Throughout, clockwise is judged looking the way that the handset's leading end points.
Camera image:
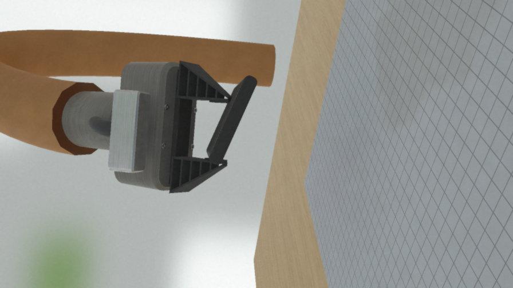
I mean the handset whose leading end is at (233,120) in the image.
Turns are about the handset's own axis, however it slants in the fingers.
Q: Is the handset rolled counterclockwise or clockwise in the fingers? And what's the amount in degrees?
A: 20 degrees counterclockwise
